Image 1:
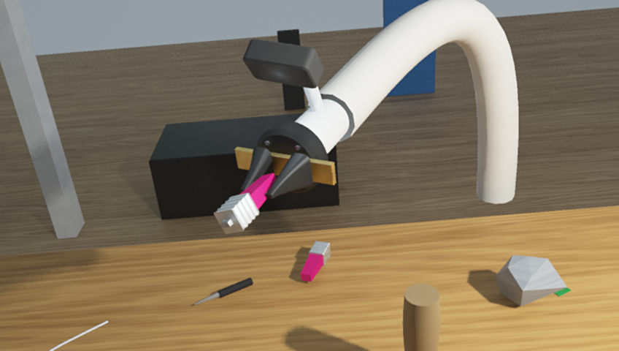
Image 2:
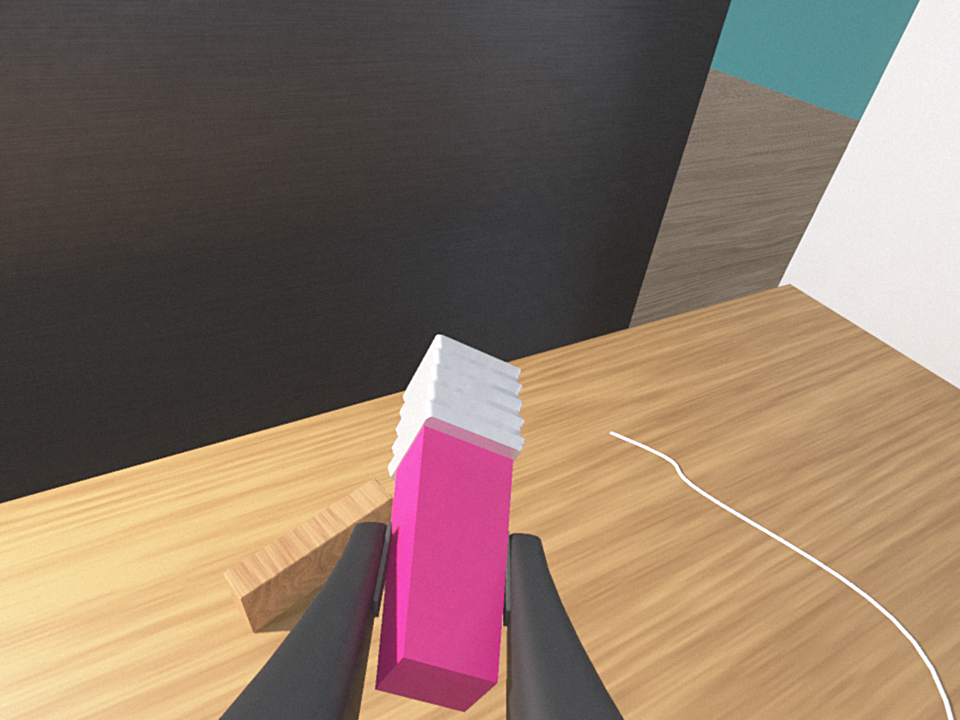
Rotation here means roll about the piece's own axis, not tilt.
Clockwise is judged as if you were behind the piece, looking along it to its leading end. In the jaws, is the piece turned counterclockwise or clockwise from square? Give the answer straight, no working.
clockwise
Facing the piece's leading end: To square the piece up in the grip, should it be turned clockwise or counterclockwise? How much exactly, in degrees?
22.0 degrees clockwise
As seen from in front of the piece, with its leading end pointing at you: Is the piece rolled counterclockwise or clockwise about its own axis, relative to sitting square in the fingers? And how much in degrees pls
22.0 degrees counterclockwise
